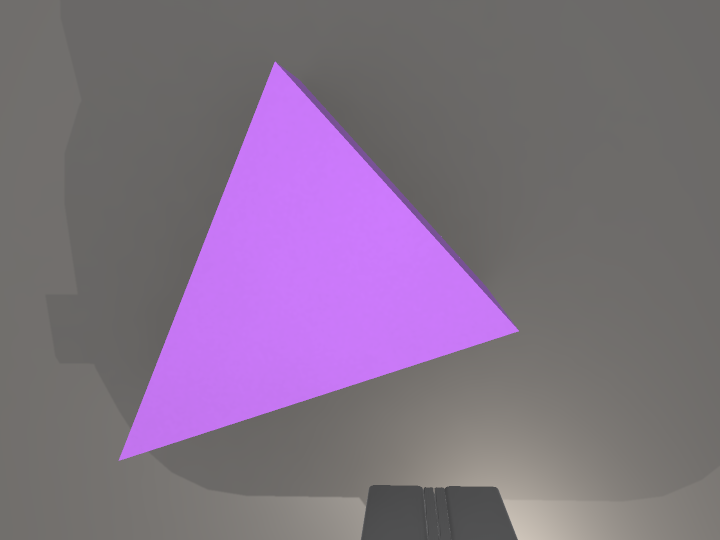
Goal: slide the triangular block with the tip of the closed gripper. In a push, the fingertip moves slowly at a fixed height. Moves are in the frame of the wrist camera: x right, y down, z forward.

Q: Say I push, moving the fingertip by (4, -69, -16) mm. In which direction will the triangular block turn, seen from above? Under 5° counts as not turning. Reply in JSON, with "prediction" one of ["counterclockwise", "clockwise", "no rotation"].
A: {"prediction": "counterclockwise"}
